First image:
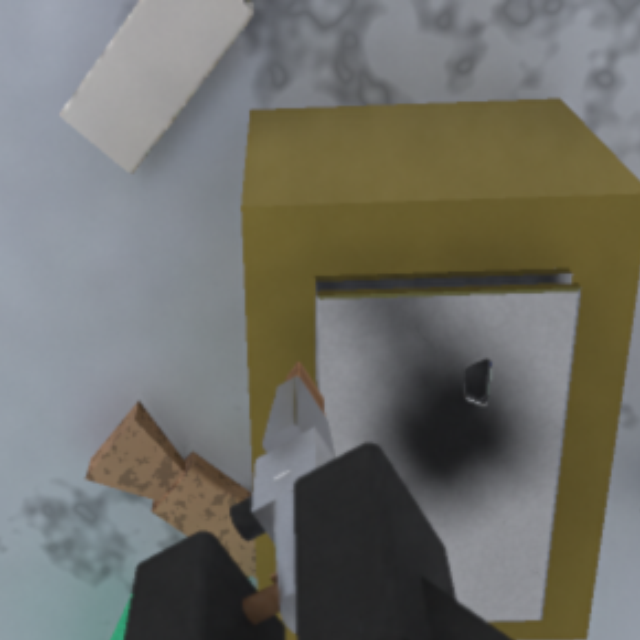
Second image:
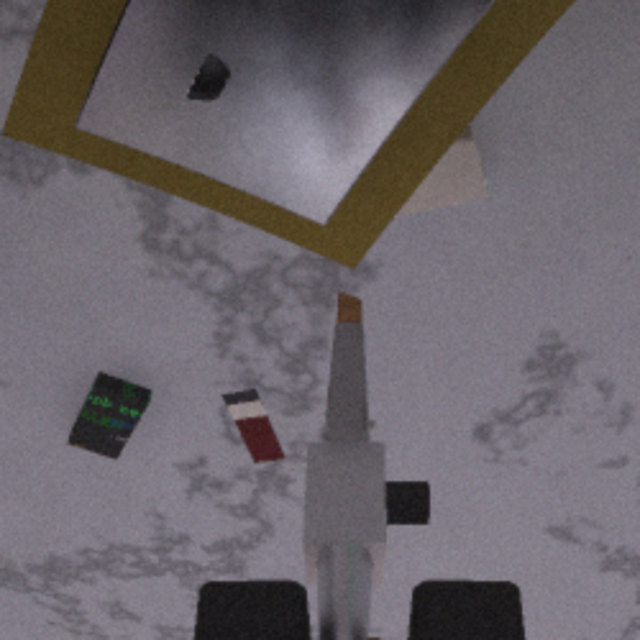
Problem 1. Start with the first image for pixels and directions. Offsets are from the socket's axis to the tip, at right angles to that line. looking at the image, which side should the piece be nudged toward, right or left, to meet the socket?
right
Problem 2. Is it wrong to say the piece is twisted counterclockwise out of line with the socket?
No
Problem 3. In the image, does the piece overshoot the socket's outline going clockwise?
No.
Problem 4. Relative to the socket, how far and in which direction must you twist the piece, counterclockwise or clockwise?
Twist it 30° clockwise.
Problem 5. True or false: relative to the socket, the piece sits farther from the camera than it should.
False
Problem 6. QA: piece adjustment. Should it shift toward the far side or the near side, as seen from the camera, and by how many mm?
Far side, 13.6 mm
